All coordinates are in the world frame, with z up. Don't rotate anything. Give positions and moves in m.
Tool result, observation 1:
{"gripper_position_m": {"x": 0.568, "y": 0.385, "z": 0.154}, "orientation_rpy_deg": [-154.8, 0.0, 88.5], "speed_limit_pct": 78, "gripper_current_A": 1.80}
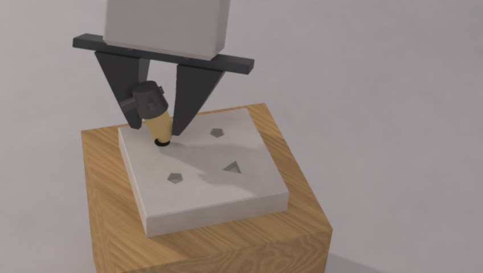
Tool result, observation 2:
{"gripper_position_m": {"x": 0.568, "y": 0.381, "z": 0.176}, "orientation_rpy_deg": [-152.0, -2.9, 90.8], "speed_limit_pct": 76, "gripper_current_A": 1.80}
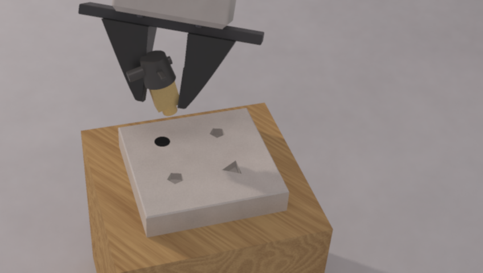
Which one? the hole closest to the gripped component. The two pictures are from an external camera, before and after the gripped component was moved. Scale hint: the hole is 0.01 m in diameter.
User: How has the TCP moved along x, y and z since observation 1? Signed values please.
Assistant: {"x": 0.000, "y": -0.004, "z": 0.022}

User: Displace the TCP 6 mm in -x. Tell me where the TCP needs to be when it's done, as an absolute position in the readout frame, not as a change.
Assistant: {"x": 0.562, "y": 0.381, "z": 0.176}
